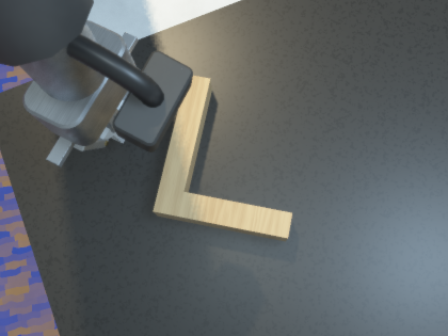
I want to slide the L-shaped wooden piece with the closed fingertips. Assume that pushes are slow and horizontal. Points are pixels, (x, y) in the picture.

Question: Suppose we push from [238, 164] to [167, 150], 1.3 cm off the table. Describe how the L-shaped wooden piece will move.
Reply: It slides, and turns counterclockwise by about 10° (seen from above).
